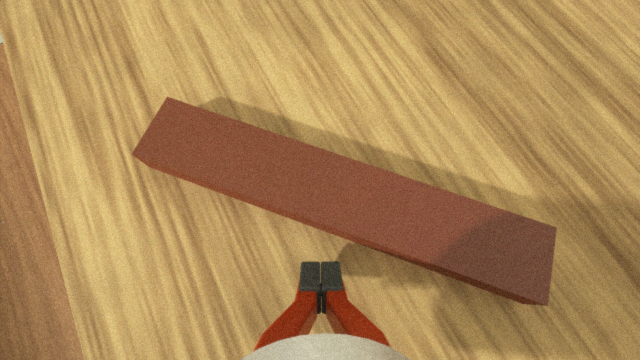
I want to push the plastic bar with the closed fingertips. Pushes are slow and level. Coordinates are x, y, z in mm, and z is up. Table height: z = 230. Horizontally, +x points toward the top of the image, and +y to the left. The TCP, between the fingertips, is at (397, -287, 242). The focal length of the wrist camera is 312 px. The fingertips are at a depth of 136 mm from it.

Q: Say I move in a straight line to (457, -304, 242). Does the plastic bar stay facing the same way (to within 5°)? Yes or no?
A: No

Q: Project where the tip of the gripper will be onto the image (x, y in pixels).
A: (353, 148)
